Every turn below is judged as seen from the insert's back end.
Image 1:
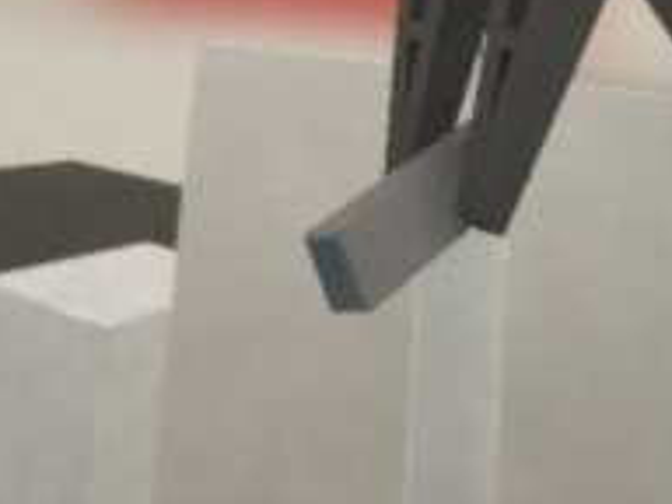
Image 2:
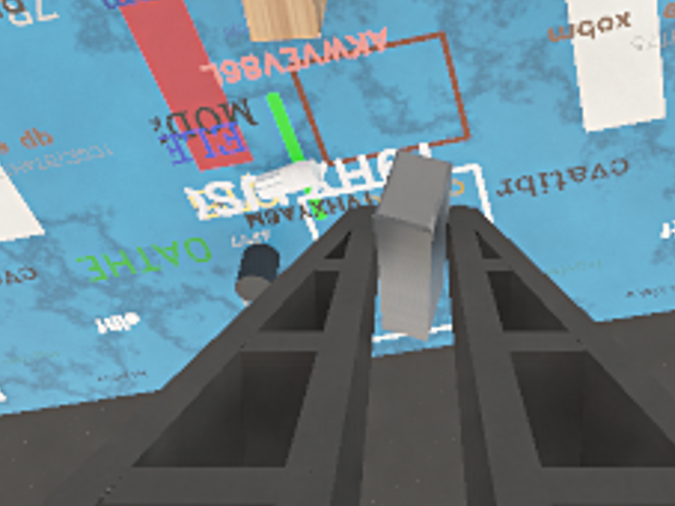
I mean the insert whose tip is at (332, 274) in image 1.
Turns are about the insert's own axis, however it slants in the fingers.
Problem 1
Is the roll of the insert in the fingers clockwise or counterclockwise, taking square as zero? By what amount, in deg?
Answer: 16° clockwise
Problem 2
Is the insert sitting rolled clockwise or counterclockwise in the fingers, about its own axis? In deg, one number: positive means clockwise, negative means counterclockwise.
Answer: +16
